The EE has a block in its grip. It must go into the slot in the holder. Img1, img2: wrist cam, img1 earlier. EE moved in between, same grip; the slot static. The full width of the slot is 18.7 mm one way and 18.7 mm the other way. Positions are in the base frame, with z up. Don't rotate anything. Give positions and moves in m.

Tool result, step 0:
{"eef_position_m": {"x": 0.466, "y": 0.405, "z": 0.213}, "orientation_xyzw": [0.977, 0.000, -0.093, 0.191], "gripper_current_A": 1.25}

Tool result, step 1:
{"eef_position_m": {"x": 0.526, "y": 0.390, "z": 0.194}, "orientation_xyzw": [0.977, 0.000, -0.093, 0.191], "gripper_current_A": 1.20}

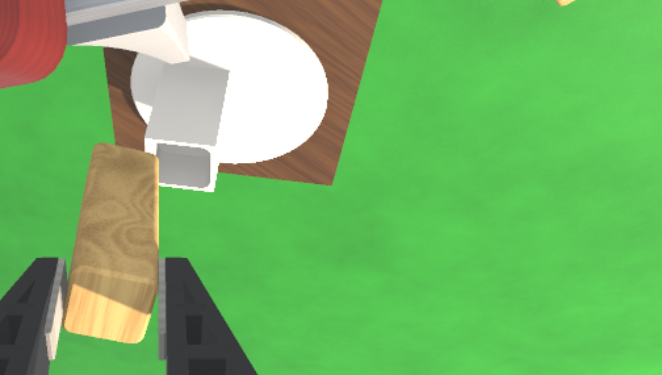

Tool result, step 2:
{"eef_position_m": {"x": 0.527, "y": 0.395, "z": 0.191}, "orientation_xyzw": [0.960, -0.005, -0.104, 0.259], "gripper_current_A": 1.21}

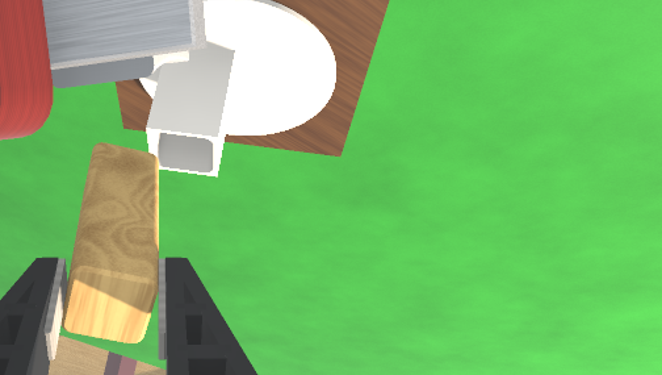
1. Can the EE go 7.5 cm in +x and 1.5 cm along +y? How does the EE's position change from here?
{"x": 0.075, "y": 0.015, "z": 0.000}

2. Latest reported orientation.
[0.960, -0.005, -0.104, 0.259]
